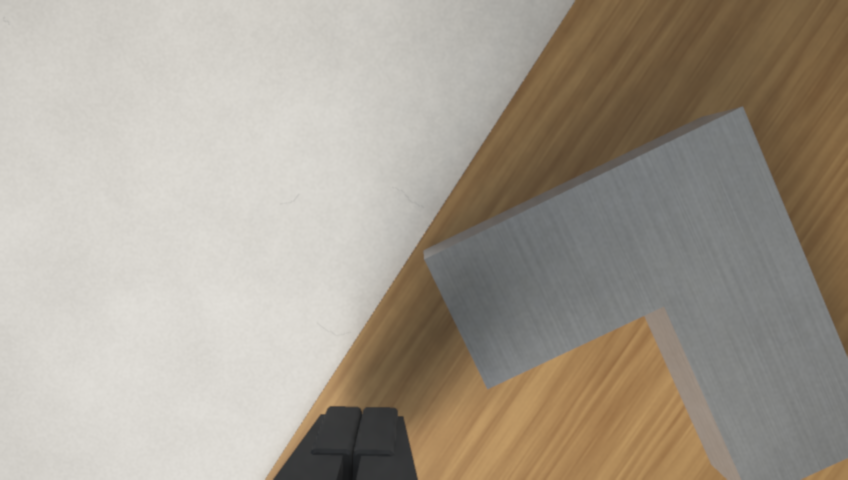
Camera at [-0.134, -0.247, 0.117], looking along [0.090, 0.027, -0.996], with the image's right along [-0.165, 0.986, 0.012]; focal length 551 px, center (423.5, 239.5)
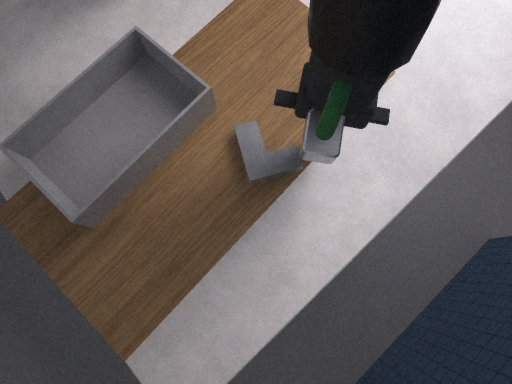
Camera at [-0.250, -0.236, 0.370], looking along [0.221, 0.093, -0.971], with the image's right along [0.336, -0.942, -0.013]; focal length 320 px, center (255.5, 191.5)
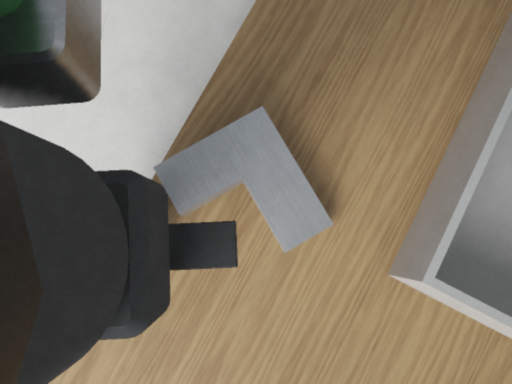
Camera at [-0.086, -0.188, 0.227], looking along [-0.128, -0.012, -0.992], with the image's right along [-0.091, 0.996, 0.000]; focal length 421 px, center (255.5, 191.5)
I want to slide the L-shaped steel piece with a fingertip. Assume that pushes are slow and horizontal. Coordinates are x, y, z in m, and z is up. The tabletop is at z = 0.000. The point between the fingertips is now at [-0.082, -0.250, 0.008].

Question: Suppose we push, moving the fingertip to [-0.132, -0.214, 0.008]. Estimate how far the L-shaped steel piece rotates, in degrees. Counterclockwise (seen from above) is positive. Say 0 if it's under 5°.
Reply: -31
